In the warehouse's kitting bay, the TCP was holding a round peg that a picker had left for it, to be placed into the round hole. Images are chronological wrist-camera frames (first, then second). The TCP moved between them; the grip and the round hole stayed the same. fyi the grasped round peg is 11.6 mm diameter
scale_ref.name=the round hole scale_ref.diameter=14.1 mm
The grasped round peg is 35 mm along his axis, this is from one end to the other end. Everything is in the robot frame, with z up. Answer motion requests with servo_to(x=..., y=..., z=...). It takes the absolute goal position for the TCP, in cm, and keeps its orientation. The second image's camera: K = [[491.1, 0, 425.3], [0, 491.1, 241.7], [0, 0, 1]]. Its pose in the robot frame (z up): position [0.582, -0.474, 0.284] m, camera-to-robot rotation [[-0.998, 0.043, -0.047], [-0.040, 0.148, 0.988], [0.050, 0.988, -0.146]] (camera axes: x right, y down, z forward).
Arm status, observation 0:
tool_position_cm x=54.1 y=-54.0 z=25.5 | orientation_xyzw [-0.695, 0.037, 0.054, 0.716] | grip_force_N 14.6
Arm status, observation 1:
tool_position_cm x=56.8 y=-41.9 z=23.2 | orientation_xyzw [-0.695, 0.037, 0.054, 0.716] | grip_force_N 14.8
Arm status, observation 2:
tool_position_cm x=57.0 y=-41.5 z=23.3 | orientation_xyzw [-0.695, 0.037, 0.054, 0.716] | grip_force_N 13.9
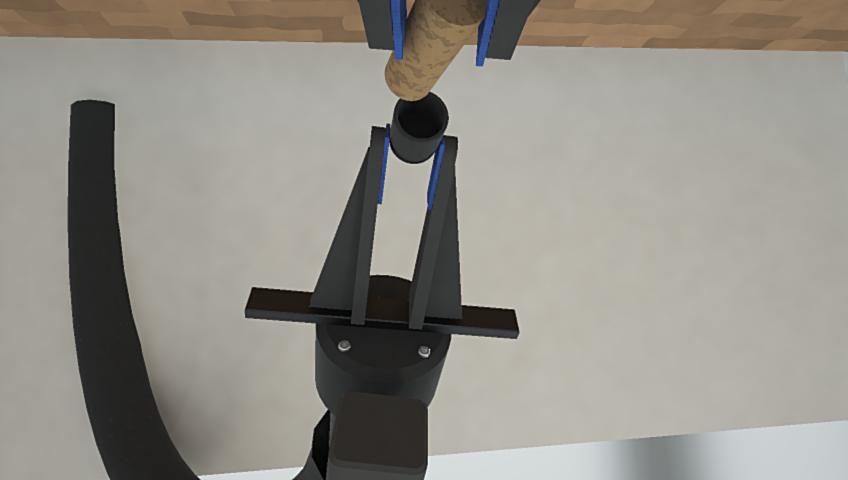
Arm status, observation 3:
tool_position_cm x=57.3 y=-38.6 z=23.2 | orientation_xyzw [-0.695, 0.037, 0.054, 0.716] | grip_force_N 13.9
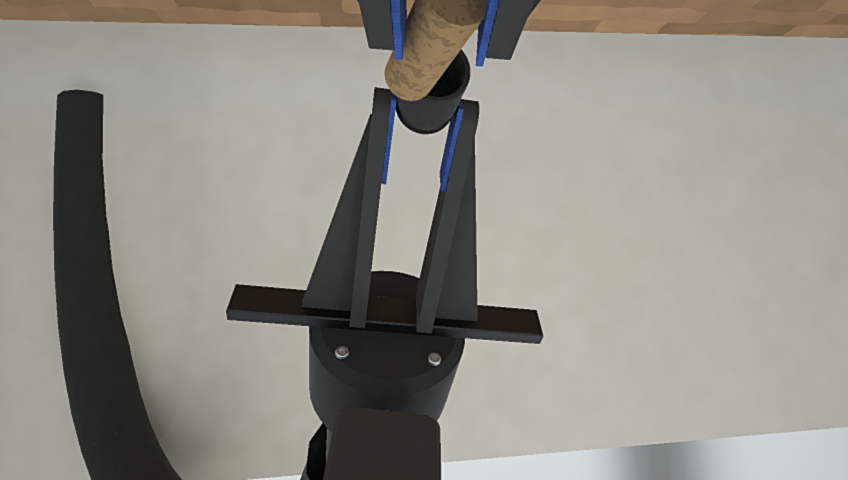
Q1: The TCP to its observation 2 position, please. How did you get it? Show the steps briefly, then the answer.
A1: Now at x=57.3 y=-38.6 z=23.2
Move by x=-0.3 y=-2.9 z=0.1
x: 57.3 - 0.3 = 57.0
y: -38.6 - 2.9 = -41.5
z: 23.2 + 0.1 = 23.3
Answer: servo_to(x=57.0, y=-41.5, z=23.3)
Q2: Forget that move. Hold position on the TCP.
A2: servo_to(x=57.3, y=-38.6, z=23.2)
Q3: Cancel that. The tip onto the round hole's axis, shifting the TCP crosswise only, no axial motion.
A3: servo_to(x=56.6, y=-38.5, z=23.0)
